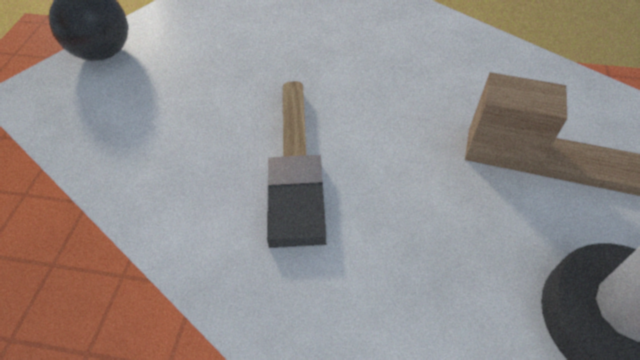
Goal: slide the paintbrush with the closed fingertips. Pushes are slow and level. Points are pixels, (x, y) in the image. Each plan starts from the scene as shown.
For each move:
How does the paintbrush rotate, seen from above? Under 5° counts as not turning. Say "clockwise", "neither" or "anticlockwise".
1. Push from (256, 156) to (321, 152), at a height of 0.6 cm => clockwise
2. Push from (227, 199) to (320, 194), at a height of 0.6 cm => anticlockwise
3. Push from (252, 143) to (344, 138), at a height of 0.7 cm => clockwise
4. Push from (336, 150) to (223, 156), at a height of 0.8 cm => anticlockwise
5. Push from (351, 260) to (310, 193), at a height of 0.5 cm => clockwise
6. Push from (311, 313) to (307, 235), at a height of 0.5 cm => neither
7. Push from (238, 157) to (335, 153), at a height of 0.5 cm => clockwise
